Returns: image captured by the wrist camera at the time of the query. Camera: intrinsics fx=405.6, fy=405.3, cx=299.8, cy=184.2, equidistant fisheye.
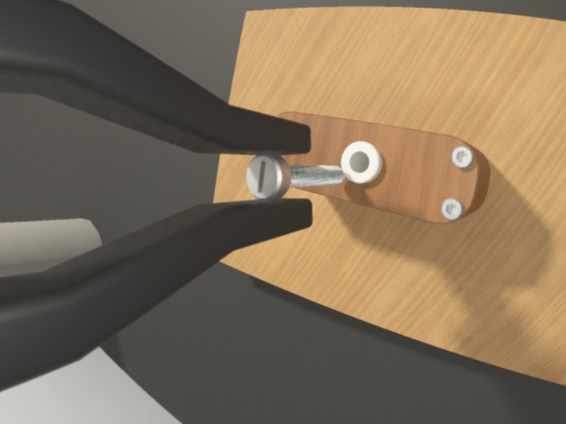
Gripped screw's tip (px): [336, 175]
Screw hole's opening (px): [359, 162]
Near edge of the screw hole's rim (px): [369, 162]
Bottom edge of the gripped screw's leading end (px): [336, 185]
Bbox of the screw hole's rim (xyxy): [349, 151, 369, 173]
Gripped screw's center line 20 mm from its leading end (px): [297, 176]
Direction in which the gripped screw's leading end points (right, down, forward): [0.60, -0.03, 0.80]
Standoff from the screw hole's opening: 2.1 mm
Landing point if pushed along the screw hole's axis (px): [339, 175]
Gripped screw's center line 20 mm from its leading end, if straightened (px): [301, 174]
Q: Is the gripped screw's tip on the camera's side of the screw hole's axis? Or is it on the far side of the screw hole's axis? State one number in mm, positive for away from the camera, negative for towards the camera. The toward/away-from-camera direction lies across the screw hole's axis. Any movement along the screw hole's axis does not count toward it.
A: 6.4
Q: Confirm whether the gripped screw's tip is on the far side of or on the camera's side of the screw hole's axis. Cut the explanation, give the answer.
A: Far side
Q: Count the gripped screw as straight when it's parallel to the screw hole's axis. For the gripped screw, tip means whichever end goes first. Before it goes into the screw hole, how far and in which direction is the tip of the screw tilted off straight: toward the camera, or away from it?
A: 4° toward the camera
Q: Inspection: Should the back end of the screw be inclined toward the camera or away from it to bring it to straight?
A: The back end should be inclined 4° toward the camera.
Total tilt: 4°
